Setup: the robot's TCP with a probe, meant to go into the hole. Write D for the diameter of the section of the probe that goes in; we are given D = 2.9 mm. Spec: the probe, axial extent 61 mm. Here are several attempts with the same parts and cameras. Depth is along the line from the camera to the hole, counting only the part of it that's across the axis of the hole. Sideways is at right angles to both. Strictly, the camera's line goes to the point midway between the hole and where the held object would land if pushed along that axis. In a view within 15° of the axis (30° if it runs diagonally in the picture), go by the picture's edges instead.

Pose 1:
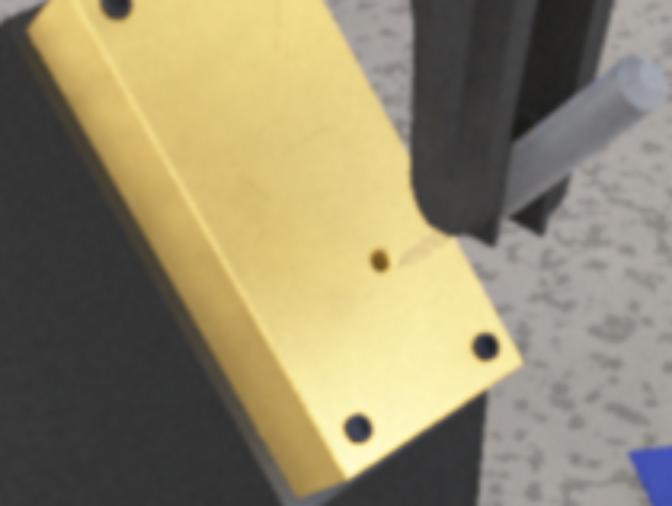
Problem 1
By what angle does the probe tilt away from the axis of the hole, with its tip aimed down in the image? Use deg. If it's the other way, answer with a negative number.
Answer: 5
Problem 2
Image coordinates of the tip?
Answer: (398, 266)
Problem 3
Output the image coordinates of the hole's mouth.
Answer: (381, 260)
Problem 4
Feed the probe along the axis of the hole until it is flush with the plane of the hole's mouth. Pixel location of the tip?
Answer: (386, 273)
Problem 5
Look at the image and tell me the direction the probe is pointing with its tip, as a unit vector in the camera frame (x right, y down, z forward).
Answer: [-0.43, 0.21, 0.88]

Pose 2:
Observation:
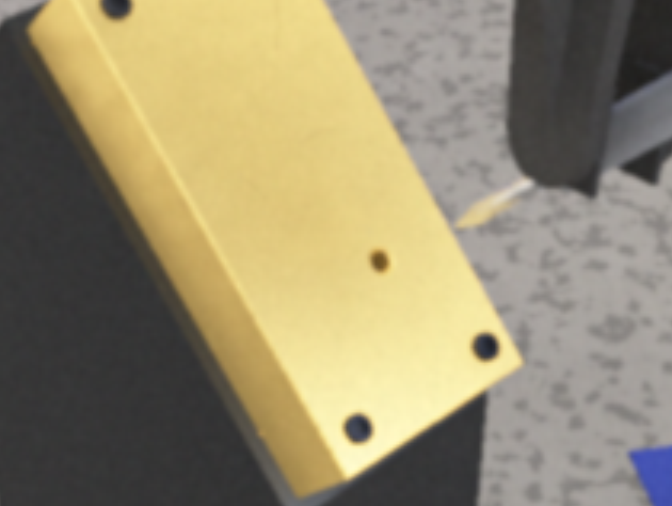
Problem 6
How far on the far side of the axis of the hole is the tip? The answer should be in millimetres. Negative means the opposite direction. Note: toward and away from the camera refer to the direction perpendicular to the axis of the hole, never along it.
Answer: 6
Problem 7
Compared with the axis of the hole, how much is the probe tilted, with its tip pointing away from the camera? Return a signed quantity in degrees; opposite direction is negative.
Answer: -15
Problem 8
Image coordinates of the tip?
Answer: (455, 226)
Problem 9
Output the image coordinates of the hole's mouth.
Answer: (381, 260)
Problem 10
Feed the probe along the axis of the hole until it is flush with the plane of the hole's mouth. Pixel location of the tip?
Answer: (411, 252)
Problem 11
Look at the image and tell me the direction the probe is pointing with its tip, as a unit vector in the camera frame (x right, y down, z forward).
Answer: [-0.65, 0.26, 0.72]
